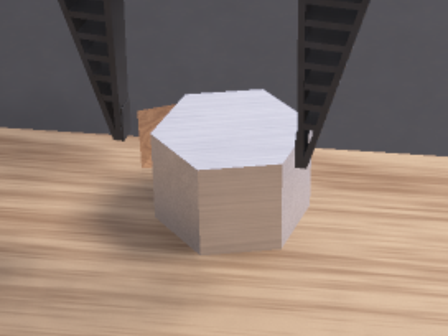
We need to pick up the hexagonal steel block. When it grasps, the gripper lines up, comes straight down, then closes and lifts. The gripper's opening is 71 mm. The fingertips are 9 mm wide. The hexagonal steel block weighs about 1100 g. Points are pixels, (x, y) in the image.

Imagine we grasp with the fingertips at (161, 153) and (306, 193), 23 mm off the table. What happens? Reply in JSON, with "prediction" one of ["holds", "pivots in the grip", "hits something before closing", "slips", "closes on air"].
{"prediction": "holds"}
